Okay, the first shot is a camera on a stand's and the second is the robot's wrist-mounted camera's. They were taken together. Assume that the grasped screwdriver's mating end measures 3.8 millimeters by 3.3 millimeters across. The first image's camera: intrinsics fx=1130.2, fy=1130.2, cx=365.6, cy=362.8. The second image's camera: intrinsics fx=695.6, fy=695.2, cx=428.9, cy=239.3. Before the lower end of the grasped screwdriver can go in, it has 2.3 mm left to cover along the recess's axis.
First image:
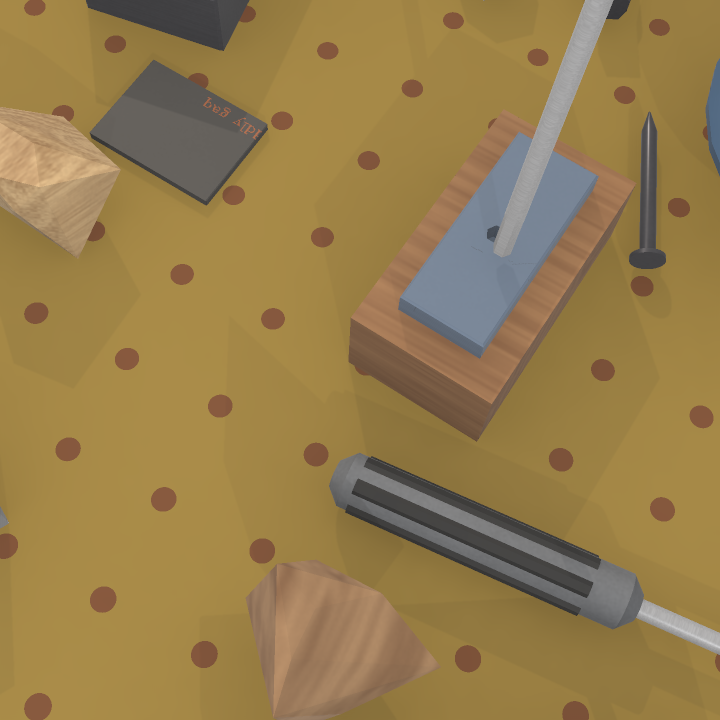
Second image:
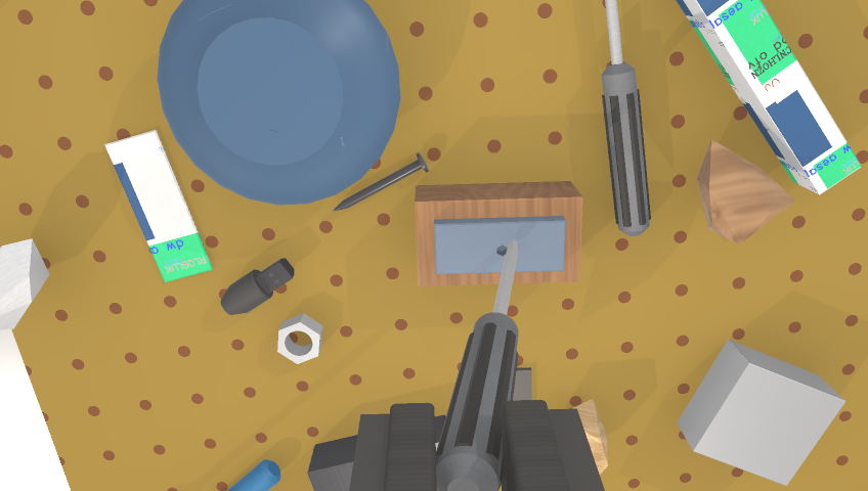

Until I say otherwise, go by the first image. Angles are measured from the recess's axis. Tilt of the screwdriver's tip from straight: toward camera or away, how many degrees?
Toward, 10°
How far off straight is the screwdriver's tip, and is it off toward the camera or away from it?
10°, toward the camera
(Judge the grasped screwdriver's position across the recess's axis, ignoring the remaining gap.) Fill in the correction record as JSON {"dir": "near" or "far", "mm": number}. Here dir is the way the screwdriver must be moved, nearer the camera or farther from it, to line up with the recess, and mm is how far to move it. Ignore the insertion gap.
{"dir": "far", "mm": 4.3}
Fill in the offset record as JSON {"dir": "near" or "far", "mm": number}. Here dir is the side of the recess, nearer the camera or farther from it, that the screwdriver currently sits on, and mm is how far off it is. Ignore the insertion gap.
{"dir": "near", "mm": 4.3}
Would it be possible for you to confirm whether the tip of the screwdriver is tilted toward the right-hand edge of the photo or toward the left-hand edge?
It is tilted toward the left-hand edge.
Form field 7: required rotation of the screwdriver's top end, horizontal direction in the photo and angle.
Left, 3°
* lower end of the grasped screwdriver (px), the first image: (501,250)
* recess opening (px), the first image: (496,234)
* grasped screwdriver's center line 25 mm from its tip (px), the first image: (535,162)
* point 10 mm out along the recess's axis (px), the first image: (504,208)
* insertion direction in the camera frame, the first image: [-0.04, 0.38, 0.92]
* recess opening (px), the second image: (502,250)
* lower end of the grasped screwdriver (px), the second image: (513,244)
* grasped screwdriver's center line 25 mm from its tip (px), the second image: (508,271)
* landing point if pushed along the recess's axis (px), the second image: (512,242)
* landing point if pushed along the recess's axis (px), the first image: (499,255)
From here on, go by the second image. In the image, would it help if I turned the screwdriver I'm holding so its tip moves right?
No
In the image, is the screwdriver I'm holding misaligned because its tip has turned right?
Yes
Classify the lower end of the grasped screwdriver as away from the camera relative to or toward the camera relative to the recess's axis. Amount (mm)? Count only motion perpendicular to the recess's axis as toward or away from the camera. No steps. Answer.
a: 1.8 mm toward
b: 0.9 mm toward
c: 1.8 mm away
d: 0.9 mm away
a
